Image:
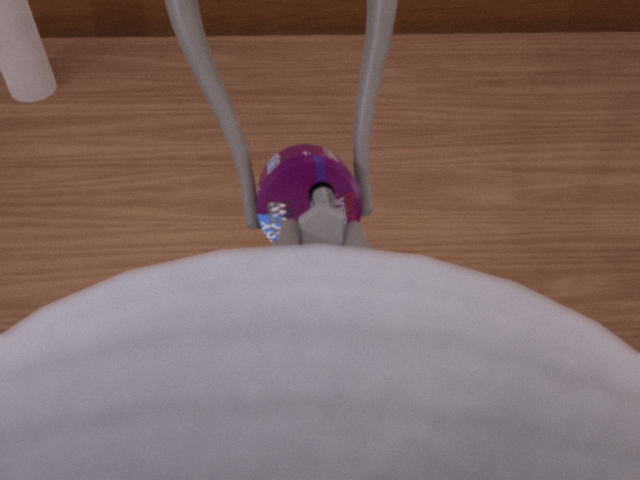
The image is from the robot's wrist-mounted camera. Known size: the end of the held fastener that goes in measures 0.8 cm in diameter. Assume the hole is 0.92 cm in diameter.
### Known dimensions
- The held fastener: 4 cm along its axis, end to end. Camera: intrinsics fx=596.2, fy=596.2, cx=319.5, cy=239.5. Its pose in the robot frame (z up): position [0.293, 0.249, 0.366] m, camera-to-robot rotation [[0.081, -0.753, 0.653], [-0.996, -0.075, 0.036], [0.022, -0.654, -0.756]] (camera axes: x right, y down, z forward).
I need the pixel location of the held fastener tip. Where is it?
(323, 198)

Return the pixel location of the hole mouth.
(321, 194)

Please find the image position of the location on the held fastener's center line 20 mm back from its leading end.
(322, 213)

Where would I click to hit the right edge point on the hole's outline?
(334, 194)

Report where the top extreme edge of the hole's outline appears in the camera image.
(321, 181)

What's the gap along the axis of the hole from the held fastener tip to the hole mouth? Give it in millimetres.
Can't tell exactly from nearly end-on: roughly 0 to 11 mm. A look from the side would settle it.

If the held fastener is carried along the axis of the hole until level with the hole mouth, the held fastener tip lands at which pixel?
(322, 195)

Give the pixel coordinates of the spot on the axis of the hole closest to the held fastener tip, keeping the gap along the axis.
(322, 197)

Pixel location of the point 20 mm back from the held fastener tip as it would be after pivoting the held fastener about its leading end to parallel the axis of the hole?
(329, 213)

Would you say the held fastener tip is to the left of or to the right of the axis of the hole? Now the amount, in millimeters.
0.1 mm right

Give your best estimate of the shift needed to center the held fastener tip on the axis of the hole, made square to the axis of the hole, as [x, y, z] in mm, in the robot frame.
[0.1, 0.2, 0.3]

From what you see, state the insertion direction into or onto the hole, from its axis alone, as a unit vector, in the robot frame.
[0.84, 0.14, -0.53]

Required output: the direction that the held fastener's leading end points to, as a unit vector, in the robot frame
[0.85, 0.05, -0.53]
